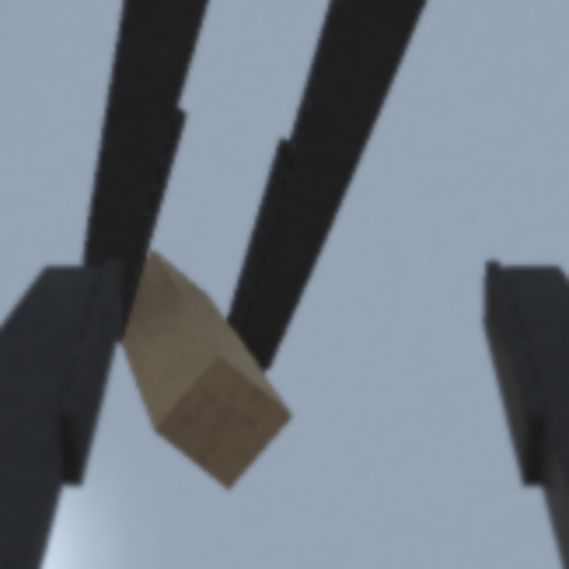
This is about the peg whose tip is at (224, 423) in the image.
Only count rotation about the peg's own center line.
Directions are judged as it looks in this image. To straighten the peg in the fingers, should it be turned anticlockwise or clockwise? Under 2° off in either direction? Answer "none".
anticlockwise
